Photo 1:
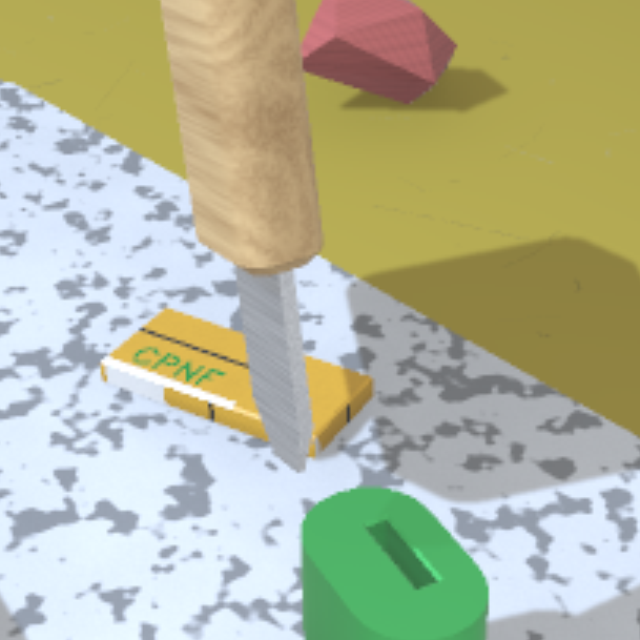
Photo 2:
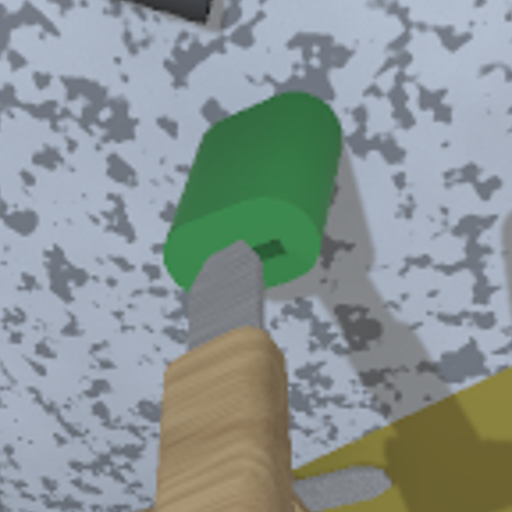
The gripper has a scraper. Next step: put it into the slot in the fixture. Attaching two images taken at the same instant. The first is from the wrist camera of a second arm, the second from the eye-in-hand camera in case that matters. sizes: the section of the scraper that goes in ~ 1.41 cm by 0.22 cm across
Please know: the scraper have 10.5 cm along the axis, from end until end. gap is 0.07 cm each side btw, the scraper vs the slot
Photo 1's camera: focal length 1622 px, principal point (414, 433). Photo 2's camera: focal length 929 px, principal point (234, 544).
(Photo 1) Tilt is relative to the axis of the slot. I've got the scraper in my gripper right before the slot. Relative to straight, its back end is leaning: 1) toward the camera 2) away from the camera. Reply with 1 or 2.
2
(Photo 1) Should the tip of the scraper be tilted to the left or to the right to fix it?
The tip should be tilted to the left.
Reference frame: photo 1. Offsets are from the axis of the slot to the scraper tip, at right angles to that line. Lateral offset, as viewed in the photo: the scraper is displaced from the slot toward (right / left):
Left
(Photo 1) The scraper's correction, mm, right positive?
16.1 mm
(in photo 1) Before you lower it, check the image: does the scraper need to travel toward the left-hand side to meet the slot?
No
